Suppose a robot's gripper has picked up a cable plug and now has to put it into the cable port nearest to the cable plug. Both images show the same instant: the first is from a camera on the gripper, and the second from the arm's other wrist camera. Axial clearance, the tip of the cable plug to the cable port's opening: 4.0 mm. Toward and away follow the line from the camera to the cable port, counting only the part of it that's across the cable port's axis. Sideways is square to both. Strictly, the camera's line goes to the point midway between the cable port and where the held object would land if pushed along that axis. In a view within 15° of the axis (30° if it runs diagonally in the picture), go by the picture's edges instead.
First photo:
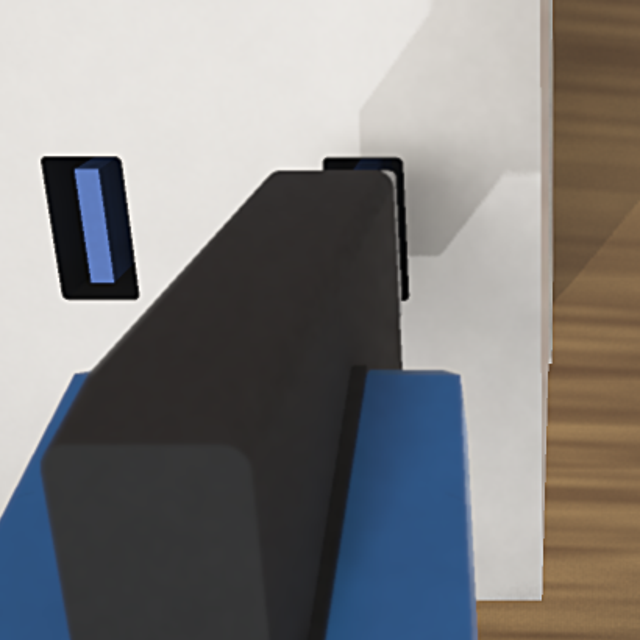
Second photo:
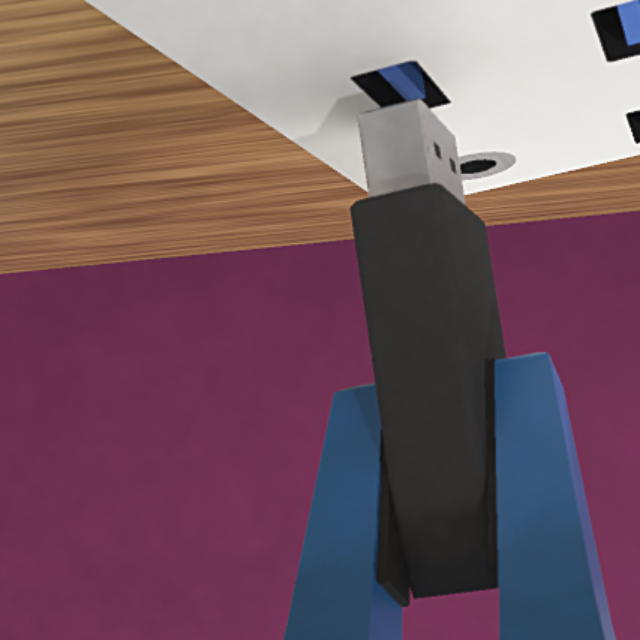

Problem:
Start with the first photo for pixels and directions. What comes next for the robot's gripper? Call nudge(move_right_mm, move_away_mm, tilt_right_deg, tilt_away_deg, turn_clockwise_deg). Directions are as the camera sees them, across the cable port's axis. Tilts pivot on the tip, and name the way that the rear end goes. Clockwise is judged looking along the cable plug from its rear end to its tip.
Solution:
nudge(0.0, 0.0, 0, 0, 0)
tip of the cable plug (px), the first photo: (359, 245)
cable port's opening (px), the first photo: (366, 230)
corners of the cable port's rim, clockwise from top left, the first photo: (321, 156), (403, 157), (409, 301), (331, 301)
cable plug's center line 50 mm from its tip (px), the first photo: (168, 616)
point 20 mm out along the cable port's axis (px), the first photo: (321, 317)
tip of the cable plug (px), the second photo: (408, 125)
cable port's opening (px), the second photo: (402, 90)
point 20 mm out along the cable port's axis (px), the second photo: (430, 266)
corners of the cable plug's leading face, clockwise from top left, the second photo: (355, 113), (420, 96), (455, 135), (397, 149)
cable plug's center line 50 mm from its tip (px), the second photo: (476, 579)
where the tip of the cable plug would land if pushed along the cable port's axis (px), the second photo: (402, 90)
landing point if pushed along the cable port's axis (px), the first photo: (366, 230)
